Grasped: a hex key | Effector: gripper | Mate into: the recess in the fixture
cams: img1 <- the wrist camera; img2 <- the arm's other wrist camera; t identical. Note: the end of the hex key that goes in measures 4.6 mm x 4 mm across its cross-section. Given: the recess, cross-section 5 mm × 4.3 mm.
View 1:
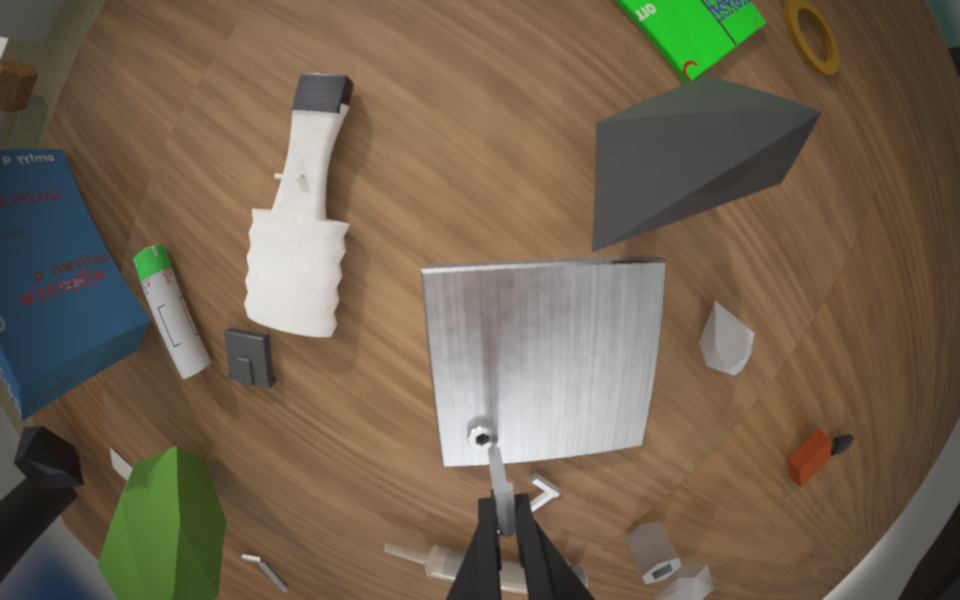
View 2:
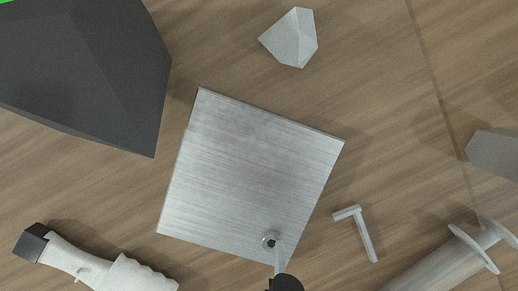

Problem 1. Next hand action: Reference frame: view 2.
Tilt the hex key's rear end 4.7° to the right and 4.2° further from the camera, pivoting on its tip. Shift the hex key 3.8 mm to the left and 1.7 mm further from the camera. Then slide it straight in.
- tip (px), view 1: (493, 450)
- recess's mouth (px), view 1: (483, 440)
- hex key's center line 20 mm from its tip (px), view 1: (500, 488)
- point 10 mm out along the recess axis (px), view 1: (484, 459)
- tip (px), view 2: (279, 243)
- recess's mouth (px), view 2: (271, 244)
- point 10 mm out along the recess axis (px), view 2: (273, 259)
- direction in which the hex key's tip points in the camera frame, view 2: [0.06, -0.19, 0.98]
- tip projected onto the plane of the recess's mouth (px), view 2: (279, 240)
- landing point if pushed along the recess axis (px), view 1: (493, 445)
